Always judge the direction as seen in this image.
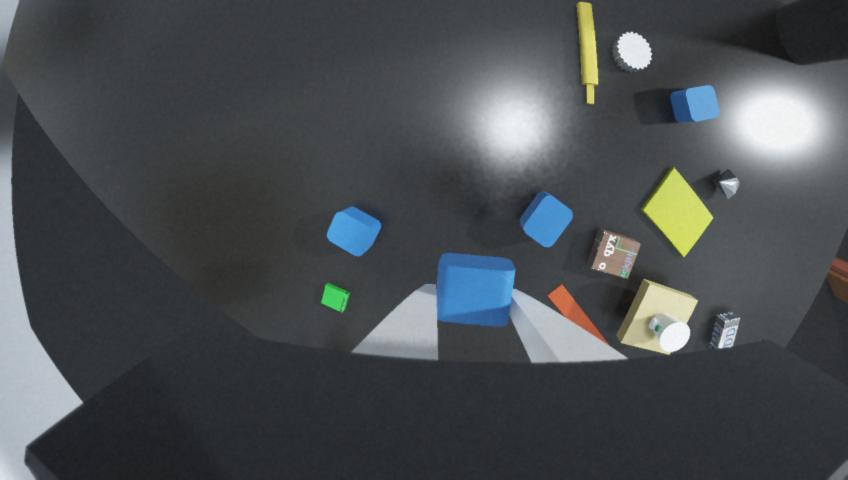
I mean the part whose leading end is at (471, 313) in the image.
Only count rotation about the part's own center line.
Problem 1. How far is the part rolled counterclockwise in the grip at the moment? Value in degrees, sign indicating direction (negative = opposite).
-7
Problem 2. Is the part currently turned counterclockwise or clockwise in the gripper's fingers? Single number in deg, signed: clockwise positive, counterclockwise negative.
7
